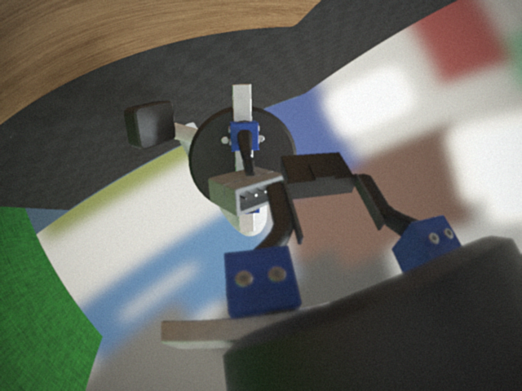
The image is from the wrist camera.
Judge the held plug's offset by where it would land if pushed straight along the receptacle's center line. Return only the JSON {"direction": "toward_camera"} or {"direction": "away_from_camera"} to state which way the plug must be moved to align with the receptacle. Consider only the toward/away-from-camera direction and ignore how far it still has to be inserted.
{"direction": "toward_camera"}

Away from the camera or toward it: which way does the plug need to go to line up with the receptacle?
toward

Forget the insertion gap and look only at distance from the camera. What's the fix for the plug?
Move it toward the camera.

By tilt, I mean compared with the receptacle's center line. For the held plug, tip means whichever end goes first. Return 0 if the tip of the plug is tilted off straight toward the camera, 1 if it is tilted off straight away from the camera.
1

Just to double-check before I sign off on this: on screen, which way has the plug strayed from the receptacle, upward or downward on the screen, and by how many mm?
Upward, 20.5 mm

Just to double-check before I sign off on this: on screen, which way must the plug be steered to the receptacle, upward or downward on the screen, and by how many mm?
Downward, 20.5 mm

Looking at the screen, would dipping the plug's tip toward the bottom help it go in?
Yes

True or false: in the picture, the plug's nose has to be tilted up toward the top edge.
False

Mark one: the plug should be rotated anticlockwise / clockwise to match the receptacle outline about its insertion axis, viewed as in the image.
clockwise

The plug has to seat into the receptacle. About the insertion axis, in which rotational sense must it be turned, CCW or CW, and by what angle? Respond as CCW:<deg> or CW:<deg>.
CW:10.7

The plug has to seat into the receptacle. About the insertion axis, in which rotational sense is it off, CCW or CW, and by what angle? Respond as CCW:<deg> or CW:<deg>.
CCW:10.7
